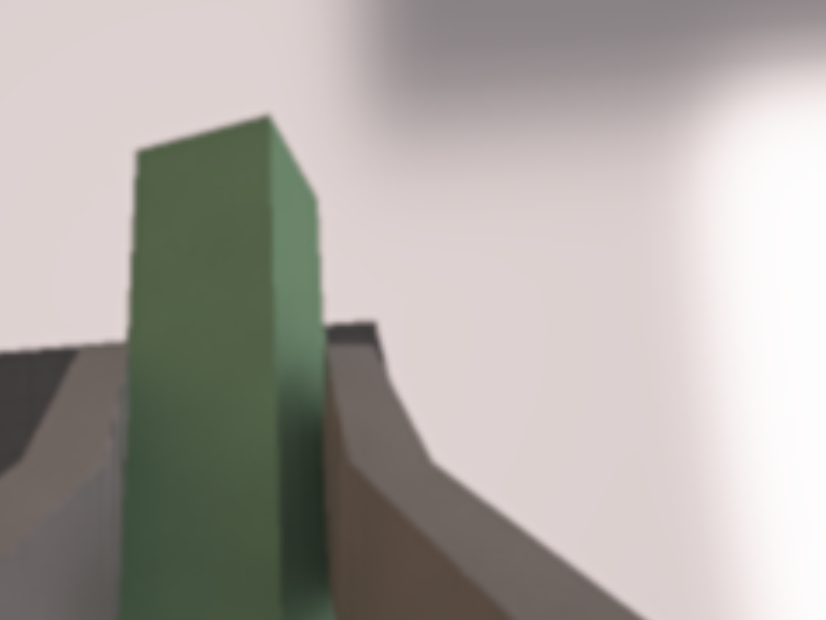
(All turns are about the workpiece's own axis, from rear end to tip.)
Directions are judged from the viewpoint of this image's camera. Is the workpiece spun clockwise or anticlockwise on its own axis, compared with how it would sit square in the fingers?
Anticlockwise

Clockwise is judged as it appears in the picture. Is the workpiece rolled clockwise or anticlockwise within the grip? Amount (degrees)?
Anticlockwise, 22 degrees
